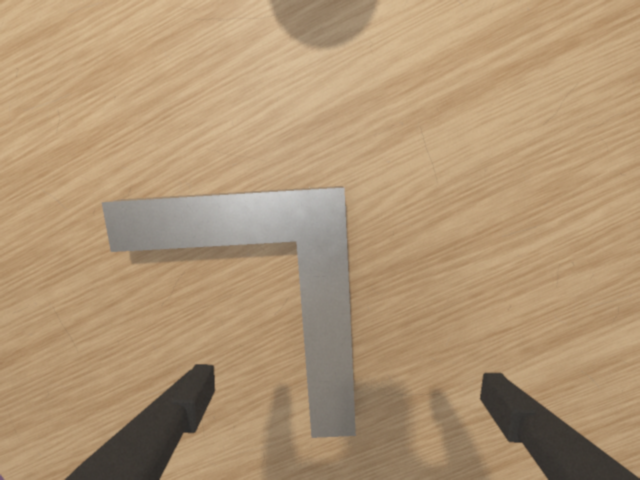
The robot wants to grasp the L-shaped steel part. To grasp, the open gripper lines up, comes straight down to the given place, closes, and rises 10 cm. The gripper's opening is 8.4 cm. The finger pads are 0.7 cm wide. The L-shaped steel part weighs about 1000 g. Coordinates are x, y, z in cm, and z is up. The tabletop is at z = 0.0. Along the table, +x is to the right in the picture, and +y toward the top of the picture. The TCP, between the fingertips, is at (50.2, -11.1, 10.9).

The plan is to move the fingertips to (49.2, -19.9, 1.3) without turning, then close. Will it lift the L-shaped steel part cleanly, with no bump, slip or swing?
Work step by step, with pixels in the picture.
Open fingertips: (252, 415) and (385, 419)
Their height above the table: 1.3 cm
Way in: clear.
The fingers overlap it by 0.6 cm from their tips.
Width at the pads: 2.7 cm
Once gripped, the pads press on it head-on.
Weight: about 1000 g
Center of mass: (279, 278), 9.6 cm horizontally from the middle of where it's gripped
That's more twist than the pads can resist.
Answer: No.

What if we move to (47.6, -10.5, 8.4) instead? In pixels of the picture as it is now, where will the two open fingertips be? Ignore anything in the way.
(164, 326) and (384, 333)

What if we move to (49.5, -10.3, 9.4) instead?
(205, 332) and (442, 339)

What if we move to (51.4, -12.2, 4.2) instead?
(279, 321) and (445, 326)

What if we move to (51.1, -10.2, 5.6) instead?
(267, 294) and (451, 300)

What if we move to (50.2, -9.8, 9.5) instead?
(225, 321) and (466, 328)

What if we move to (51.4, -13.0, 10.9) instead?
(254, 430) and (510, 438)

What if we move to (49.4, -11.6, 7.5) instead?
(221, 342) and (423, 348)
